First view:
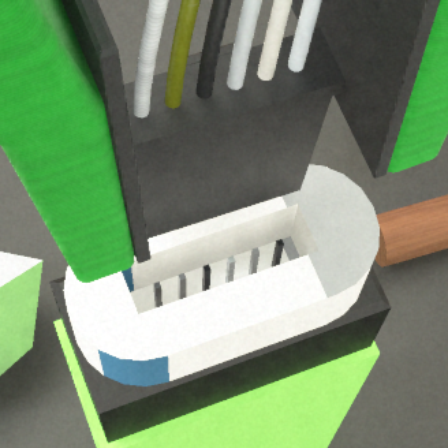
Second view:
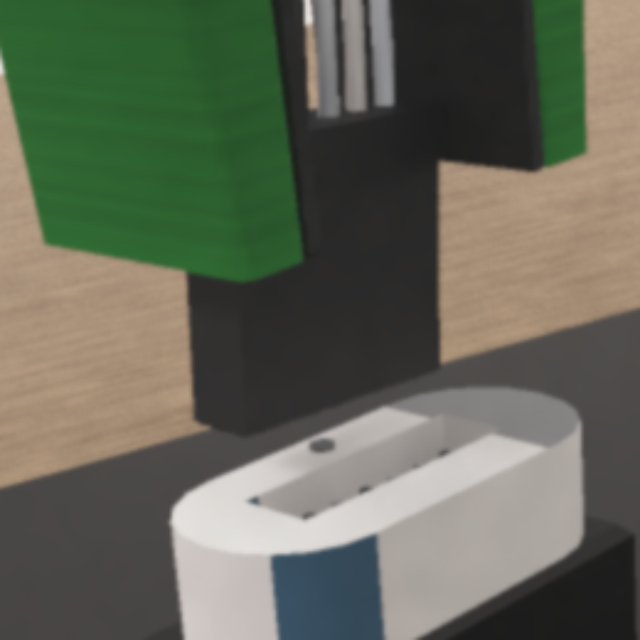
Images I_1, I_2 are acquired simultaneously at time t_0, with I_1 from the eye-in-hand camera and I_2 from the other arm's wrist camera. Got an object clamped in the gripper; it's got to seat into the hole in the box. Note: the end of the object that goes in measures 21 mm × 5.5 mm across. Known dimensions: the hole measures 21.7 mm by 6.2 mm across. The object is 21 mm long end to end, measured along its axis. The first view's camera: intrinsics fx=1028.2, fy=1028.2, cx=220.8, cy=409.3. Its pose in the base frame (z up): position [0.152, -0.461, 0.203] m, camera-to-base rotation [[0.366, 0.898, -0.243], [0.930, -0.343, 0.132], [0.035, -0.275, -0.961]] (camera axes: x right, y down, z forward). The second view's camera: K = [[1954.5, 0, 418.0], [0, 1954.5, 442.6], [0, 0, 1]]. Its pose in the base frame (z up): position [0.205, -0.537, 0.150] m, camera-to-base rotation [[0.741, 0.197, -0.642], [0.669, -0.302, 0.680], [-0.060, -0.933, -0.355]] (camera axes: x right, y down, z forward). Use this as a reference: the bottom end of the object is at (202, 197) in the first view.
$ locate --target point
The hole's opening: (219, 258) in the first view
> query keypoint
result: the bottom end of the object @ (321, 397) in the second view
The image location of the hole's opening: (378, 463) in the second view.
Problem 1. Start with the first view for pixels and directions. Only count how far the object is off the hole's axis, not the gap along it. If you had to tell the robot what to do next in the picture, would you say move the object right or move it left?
I'd say move it right.

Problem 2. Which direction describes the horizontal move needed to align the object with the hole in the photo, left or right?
Right

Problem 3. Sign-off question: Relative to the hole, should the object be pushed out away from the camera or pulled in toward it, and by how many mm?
In toward the camera, 5.1 mm

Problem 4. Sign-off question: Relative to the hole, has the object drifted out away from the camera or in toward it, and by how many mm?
Out away from the camera, 5.1 mm

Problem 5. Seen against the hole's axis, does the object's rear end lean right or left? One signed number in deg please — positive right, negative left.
3.0

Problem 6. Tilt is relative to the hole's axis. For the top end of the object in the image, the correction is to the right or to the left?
left
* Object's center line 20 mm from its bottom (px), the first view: (218, 95)
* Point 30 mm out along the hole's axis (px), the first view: (231, 109)
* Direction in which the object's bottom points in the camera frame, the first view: [-0.09, 0.27, 0.96]
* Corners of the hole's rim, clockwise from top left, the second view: (244, 501), (443, 413), (503, 428), (305, 520)
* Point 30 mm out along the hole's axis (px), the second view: (349, 62)
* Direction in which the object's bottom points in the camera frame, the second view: [0.01, 0.94, 0.34]
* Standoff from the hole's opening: 4.2 mm
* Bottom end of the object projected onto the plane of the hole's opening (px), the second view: (326, 448)
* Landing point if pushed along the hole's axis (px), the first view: (202, 215)
